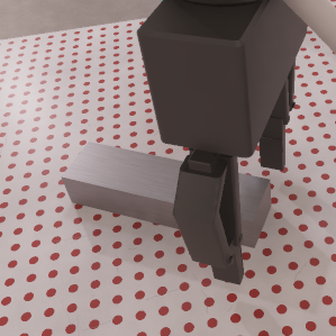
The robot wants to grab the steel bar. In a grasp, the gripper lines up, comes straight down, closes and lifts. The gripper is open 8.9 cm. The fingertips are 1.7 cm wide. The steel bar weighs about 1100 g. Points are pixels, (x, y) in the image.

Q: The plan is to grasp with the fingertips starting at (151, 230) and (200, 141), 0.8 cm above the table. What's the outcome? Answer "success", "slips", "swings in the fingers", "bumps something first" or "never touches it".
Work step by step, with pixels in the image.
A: Way in: clear.
The fingers overlap it by 2.0 cm from their tips.
Width at the pads: 3.6 cm
Once gripped, the pads press on it head-on.
Weight: about 1100 g
Center of mass: (166, 191), 0.1 cm horizontally from the middle of where it's gripped
The pads can hold that.
Answer: success
